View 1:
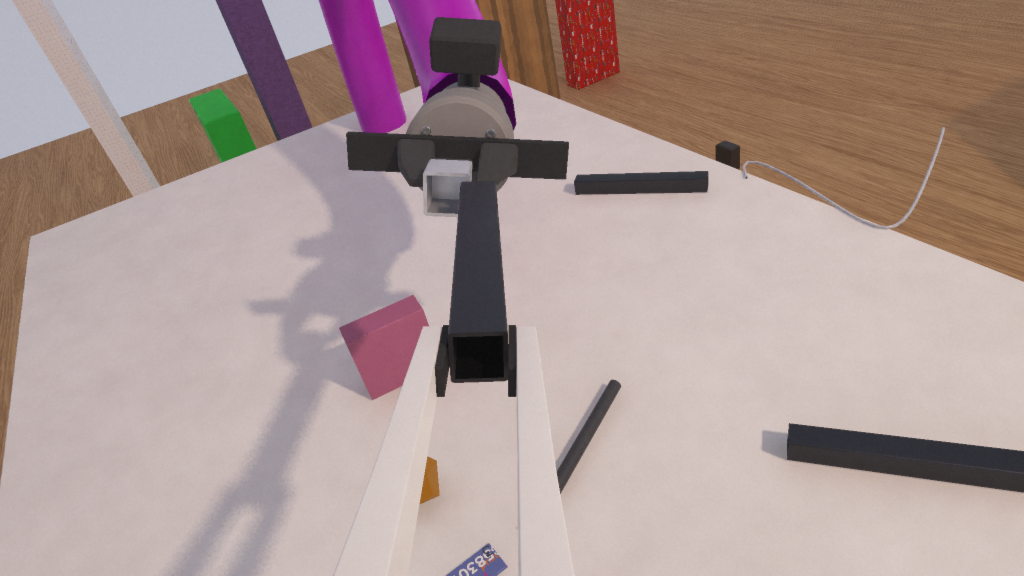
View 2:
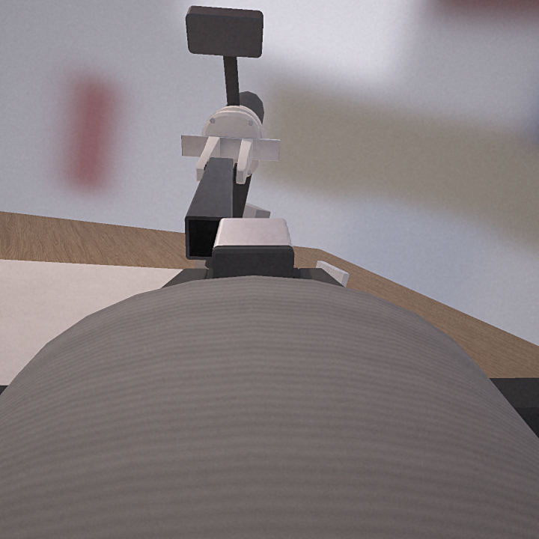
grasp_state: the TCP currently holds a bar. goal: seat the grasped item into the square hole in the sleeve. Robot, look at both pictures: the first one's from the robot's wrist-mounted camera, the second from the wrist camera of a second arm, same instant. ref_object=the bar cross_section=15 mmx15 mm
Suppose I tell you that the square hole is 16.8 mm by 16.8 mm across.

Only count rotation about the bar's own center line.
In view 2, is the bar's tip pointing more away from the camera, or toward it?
Toward
